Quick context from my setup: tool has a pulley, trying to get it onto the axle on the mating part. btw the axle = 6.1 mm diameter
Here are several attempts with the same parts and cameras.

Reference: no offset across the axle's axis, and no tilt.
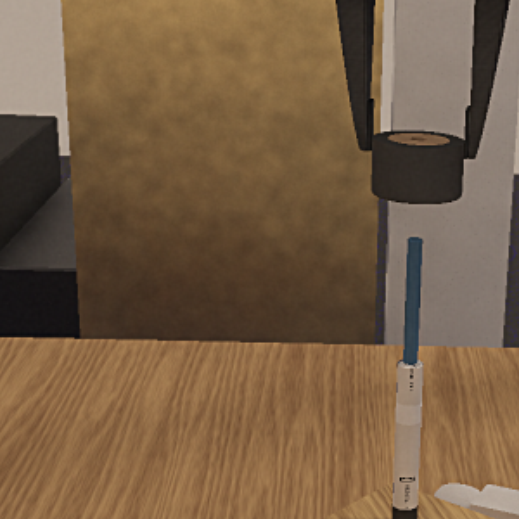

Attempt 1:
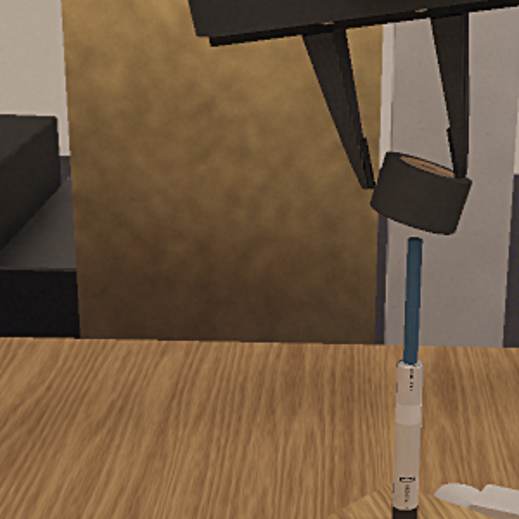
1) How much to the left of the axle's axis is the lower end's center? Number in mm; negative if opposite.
1.4

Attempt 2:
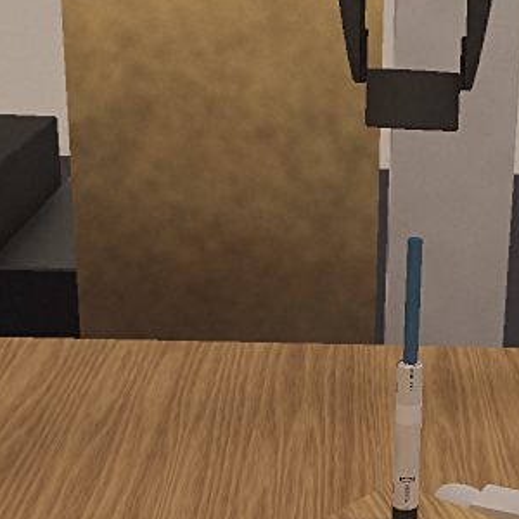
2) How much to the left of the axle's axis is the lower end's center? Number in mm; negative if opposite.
2.9

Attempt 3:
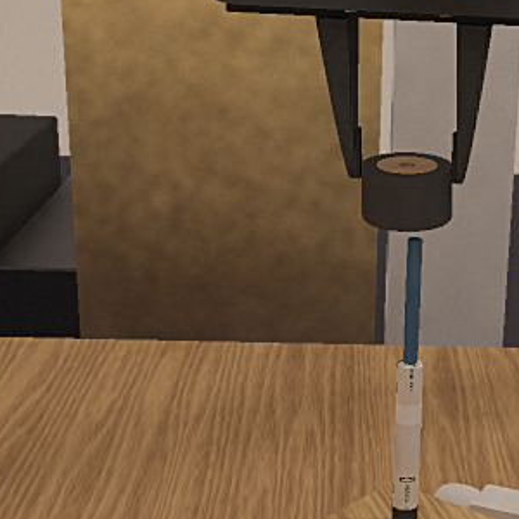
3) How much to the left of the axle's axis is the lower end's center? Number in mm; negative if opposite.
3.5

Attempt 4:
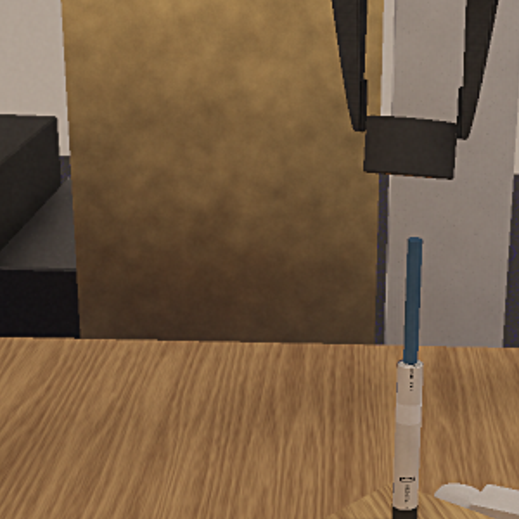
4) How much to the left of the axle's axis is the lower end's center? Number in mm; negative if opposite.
3.5

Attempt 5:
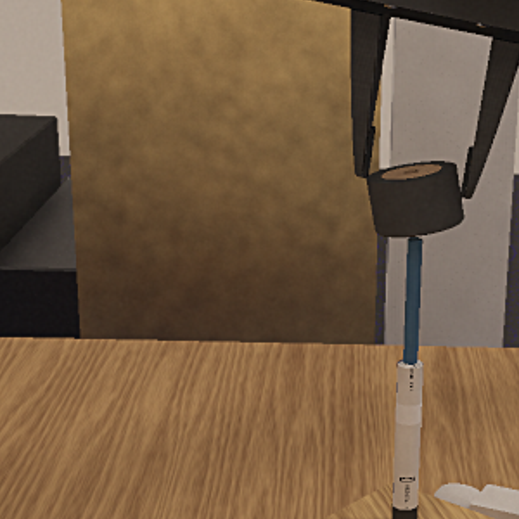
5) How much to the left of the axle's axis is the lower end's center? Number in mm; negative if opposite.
-1.8

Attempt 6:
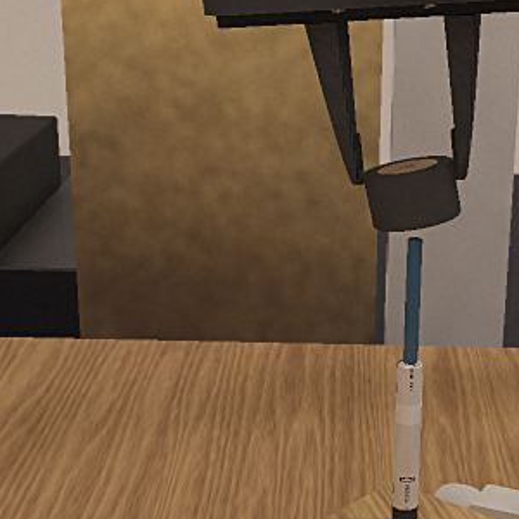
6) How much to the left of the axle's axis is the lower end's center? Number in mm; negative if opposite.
-0.7

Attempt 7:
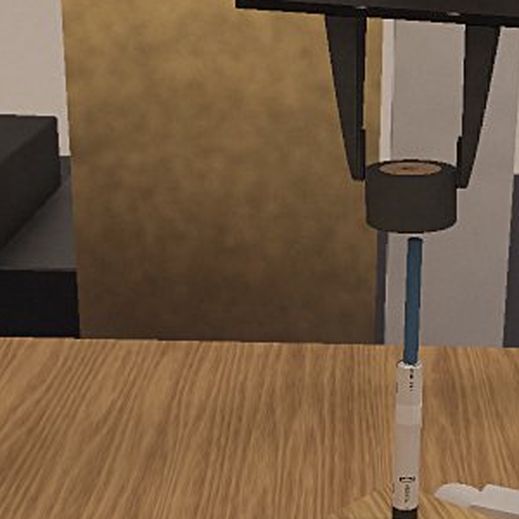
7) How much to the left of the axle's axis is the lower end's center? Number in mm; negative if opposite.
1.7
